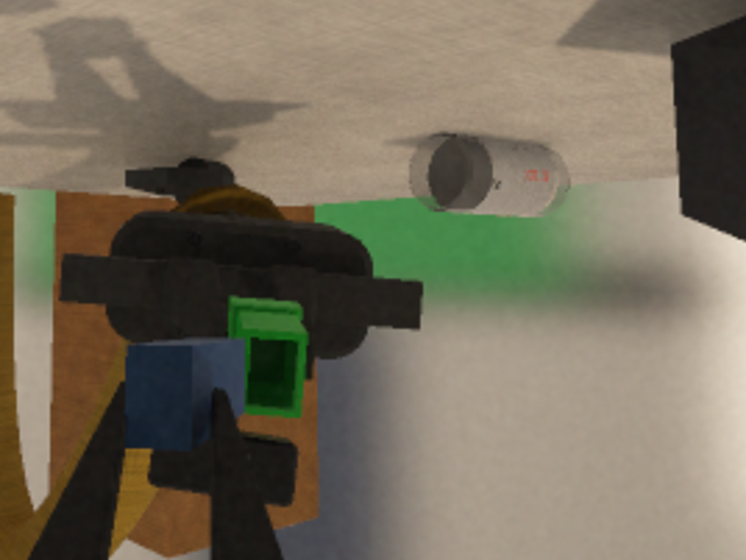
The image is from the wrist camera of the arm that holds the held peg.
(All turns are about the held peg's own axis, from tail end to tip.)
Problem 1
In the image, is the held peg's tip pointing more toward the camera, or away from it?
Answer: away

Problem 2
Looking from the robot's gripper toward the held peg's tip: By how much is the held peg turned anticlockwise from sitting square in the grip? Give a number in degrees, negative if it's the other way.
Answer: 3.8
